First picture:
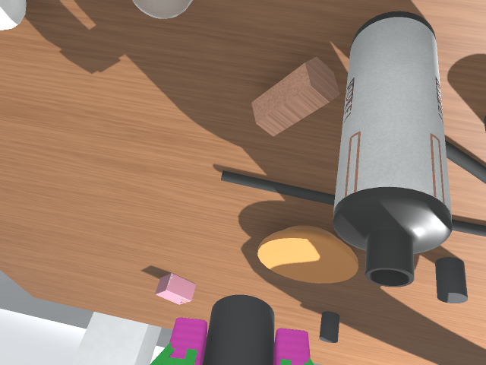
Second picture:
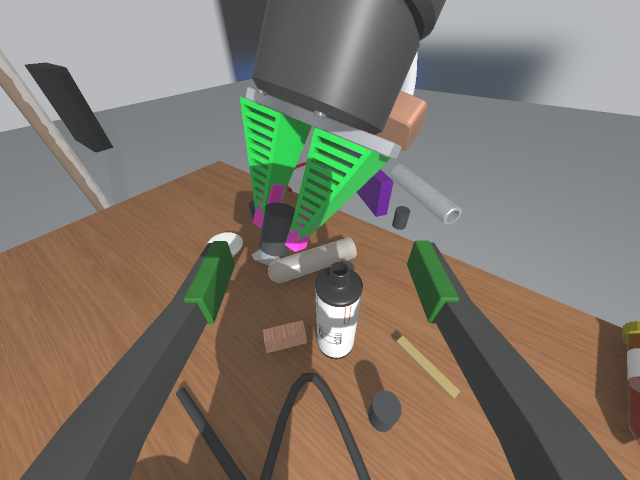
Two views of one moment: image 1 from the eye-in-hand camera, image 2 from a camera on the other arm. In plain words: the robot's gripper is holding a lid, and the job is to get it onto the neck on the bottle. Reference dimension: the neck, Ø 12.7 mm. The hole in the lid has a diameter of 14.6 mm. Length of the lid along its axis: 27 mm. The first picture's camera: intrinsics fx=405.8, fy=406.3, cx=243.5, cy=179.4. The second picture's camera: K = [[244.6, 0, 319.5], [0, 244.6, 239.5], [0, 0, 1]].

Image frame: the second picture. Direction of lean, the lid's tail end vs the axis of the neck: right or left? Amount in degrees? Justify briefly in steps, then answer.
Leading end at (274, 247)
20 mm back along its center line: (280, 220)
If it were straight, that would be at (269, 222)
The difference has a component of 10.2 px right
At about 1.73 px/mm, that's 10.2 / 1.73 = 5.9 mm
Its tail end leans asin(5.9 / 20) = 17° that way, so its leading end points left
Final answer: right, 17°
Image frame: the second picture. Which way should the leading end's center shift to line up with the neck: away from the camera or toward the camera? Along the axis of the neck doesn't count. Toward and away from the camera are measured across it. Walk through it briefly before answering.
The second picture: leading end at (274, 247), neck at (339, 268)
The first picture: leading end at (242, 313), neck at (389, 277)
Let g be the gap along the axis, d the offset away from the second picture's camera, and s the offset to the right in the second picture
s ≈ -40.5 mm
In the second picture it looks 10.6 mm out along the axis: 0.65 g + 0.74 d + 0.15 s = 10.6
In the first picture it looks 14.4 mm out along the axis: 0.91 g - 0.37 d - 0.18 s = 14.4
Solving: g = 12.5 mm, d = 11.5 mm
Final answer: toward
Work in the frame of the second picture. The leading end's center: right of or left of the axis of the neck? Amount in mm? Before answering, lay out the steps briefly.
Leading end at (274, 247), neck at (339, 268)
Gap along the axis ≈ 12.4 mm
Pushed straight on, it lands at (276, 260)
Its miss has a component of 62.0 px left
Scale that way ≈ 1.53 px/mm
Offset = 62.0 / 1.53 = 40.5 mm
Final answer: left, 40.5 mm
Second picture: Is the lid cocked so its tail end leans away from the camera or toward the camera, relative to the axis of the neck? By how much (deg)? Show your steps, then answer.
Leading end at (274, 247)
20 mm back along its center line: (280, 220)
If it were straight, that would be at (269, 222)
The difference has a component of 3.1 px away from the camera
At about 1.06 px/mm, that's 3.1 / 1.06 = 2.9 mm
Its tail end leans asin(2.9 / 20) = 8° that way, so its leading end points toward the camera
Final answer: away, 8°
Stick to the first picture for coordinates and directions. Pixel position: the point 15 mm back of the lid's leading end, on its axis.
(238, 361)
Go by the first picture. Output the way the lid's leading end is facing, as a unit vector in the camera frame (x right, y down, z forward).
[0.08, -0.60, 0.80]
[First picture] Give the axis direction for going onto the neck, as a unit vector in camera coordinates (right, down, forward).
[0.21, -0.80, 0.56]
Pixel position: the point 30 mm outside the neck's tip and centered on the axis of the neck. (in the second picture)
(341, 233)
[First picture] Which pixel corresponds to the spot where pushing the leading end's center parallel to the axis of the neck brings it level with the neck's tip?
(251, 275)
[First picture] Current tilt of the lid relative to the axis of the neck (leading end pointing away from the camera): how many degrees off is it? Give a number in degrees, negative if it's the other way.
17
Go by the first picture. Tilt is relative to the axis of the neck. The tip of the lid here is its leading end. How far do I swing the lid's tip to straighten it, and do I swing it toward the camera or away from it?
17°, toward the camera
